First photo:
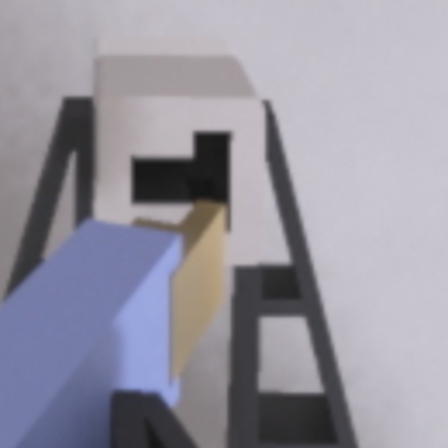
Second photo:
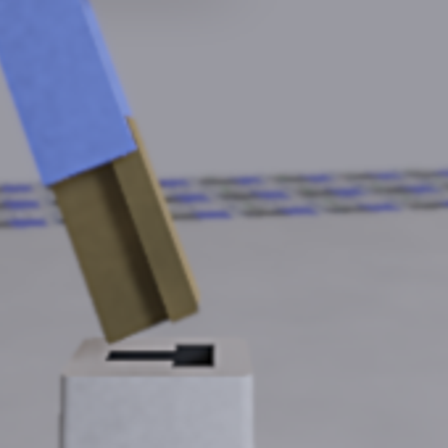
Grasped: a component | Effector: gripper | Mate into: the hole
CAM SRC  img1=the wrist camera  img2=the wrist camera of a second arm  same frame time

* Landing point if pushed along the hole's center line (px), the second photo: (155,366)
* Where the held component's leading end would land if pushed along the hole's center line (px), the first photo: (177,226)
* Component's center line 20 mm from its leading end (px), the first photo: (107,338)
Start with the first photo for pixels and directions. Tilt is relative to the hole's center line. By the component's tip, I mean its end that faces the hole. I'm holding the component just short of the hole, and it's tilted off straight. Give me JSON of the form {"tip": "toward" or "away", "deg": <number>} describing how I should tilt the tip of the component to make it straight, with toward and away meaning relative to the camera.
{"tip": "toward", "deg": 6}
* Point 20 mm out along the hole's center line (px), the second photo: (163,127)
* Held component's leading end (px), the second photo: (155,323)
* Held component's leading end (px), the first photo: (181,242)
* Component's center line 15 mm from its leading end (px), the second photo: (94,155)
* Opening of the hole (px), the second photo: (161,355)
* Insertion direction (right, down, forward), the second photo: [0.00, 0.99, -0.16]
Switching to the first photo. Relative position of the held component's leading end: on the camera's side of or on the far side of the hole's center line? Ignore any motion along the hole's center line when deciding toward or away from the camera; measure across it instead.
Far side
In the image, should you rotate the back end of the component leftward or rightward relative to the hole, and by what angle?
Rightward, 21°
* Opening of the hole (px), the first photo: (180,180)
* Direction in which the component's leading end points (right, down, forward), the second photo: [0.37, 0.92, -0.16]
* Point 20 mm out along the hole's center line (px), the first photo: (205,274)
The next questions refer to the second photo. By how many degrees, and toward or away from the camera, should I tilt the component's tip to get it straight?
2 degrees, away from the camera.
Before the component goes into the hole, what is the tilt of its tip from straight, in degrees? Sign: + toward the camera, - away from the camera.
+2°
